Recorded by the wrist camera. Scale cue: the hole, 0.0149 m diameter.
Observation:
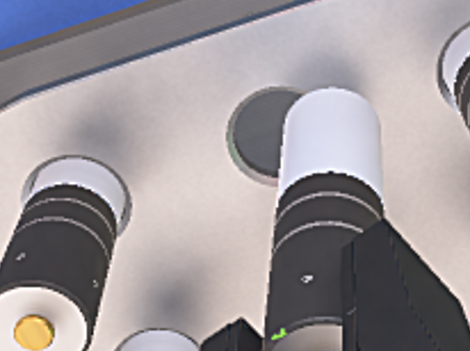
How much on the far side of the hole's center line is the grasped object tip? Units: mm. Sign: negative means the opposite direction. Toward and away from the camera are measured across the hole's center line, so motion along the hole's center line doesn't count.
-3
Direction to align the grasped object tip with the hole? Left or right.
Left
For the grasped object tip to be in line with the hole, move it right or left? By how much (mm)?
8 mm left
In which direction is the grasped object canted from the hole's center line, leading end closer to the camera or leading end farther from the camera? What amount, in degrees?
8° closer
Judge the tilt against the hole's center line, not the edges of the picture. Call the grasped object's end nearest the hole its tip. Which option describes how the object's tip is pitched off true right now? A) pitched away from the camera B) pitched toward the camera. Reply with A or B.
B
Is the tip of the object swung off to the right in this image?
Yes.
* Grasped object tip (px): (332, 129)
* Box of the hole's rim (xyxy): [233, 92, 328, 180]
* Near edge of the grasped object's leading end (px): (327, 87)
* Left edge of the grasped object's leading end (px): (284, 132)
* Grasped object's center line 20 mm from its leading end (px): (330, 207)
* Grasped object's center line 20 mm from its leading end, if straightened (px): (343, 188)
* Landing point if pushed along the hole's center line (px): (329, 111)
